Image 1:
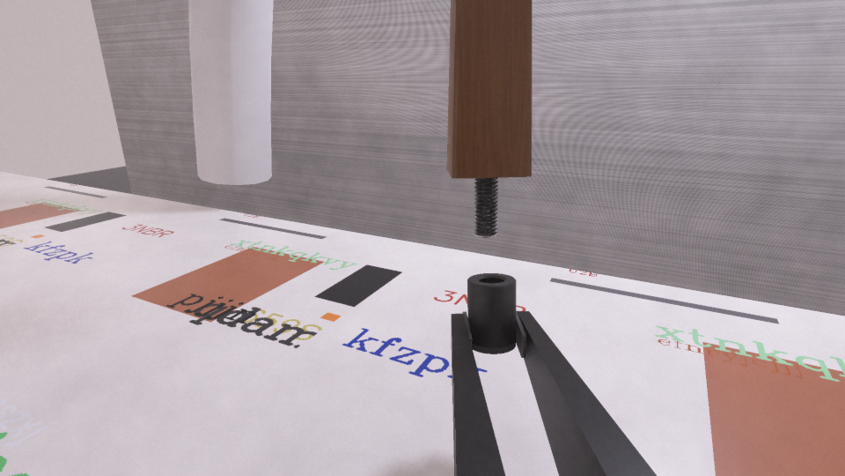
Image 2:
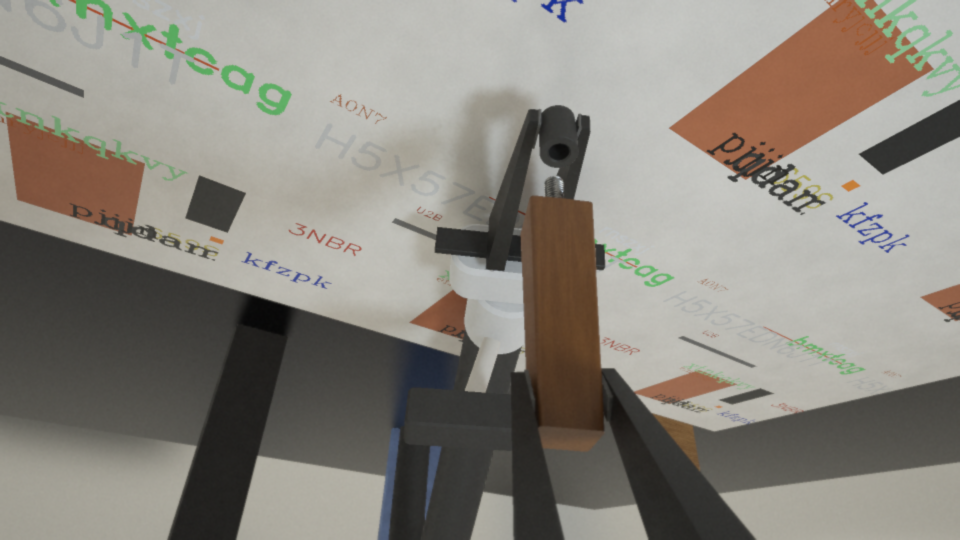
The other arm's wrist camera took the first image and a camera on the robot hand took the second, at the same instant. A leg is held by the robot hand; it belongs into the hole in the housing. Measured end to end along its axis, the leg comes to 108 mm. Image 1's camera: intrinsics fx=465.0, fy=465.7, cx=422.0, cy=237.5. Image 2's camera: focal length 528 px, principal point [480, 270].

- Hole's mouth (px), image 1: [491, 279]
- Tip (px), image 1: [485, 234]
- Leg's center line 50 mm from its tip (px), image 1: [487, 76]
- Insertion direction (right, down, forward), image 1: [0.03, 0.98, 0.18]
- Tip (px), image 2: [553, 182]
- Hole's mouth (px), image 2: [559, 153]
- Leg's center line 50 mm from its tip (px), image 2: [558, 280]
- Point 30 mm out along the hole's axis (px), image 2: [562, 199]
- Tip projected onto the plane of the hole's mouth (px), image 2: [552, 157]
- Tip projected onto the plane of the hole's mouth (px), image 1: [485, 281]
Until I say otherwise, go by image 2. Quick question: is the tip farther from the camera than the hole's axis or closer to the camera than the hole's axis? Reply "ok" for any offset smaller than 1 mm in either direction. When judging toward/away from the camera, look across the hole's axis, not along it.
Farther
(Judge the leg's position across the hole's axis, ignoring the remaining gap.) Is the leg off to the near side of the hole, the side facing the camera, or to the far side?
far
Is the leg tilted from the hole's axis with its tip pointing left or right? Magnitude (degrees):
Right, 1°
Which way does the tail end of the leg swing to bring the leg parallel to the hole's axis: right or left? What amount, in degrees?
Right, 1°
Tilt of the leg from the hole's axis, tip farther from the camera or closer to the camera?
Closer
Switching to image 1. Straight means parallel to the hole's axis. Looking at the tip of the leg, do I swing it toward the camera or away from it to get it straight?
Toward
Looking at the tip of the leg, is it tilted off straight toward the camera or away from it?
Away
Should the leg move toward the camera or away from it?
away
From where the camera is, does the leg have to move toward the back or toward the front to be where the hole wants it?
back
